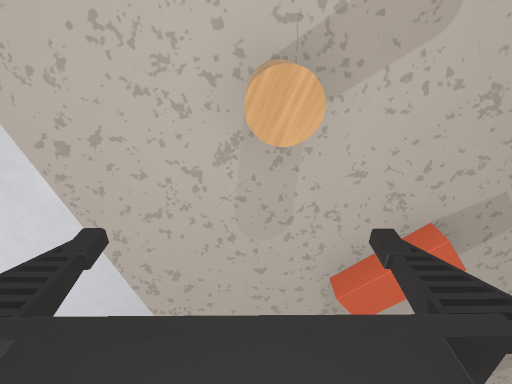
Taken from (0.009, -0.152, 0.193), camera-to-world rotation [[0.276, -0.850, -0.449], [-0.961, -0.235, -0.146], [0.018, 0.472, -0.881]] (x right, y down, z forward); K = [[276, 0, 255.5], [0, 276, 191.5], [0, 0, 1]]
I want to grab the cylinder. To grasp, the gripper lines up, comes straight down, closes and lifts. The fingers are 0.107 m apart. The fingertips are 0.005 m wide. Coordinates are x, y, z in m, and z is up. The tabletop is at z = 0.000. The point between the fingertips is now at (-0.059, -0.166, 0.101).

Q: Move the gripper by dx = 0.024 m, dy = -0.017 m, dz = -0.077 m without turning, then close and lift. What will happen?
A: It slips out as the fingers close.
